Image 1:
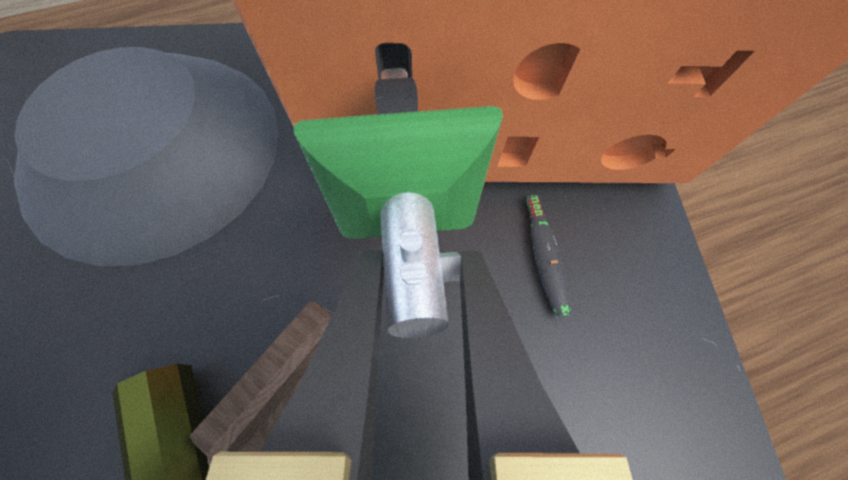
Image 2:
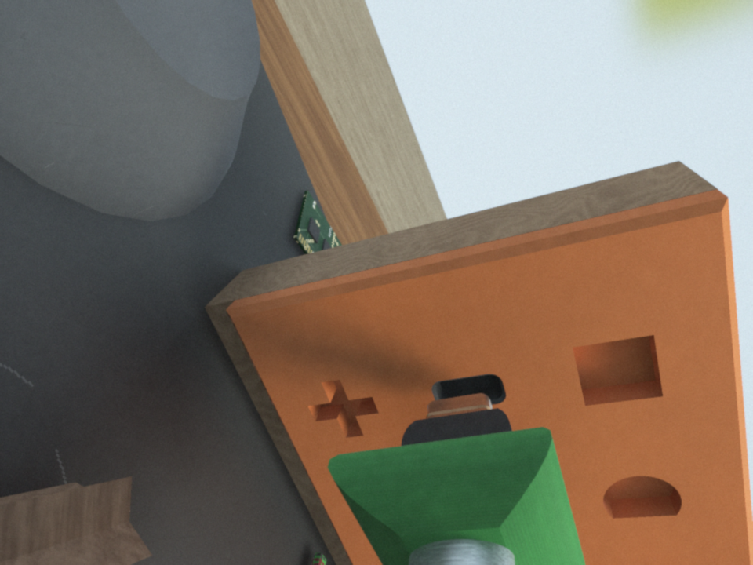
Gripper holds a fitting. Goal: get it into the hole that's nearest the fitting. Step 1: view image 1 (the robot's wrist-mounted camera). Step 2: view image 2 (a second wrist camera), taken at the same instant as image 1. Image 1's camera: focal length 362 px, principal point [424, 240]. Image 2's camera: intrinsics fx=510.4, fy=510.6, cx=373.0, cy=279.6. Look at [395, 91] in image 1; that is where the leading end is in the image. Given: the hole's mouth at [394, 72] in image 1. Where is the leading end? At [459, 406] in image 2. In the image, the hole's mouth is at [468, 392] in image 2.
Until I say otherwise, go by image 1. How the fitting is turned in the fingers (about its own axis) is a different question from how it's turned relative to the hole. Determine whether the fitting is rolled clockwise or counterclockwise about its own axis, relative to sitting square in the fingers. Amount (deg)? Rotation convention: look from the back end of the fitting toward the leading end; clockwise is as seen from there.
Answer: 0 deg
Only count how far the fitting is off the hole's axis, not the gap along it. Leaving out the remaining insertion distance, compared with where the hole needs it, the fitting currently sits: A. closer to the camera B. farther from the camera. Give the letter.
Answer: B
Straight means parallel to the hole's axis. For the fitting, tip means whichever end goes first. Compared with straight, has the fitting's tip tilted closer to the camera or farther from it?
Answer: Farther from the camera.
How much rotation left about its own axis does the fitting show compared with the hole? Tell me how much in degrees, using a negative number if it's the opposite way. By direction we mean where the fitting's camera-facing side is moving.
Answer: 0
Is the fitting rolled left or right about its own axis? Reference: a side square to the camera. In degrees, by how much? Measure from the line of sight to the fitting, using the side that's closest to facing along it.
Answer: 1 deg right
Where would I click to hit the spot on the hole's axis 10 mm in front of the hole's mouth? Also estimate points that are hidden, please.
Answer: [393, 99]
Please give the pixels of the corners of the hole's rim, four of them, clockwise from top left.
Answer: [377, 45], [408, 46], [409, 95], [383, 94]
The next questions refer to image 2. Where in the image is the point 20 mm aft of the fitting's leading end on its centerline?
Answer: [460, 470]
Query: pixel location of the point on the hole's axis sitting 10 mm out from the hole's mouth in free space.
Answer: [466, 417]
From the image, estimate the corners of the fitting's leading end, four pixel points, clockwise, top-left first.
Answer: [427, 401], [486, 392], [492, 411], [434, 419]
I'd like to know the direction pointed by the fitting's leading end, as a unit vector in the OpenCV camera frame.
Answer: [0.14, -0.52, 0.84]
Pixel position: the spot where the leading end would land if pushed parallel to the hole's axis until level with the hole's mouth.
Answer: [460, 394]
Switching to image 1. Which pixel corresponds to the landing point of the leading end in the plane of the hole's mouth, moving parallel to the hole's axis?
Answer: [396, 78]
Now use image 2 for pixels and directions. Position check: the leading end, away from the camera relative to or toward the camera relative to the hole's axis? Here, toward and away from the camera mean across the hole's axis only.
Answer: Away
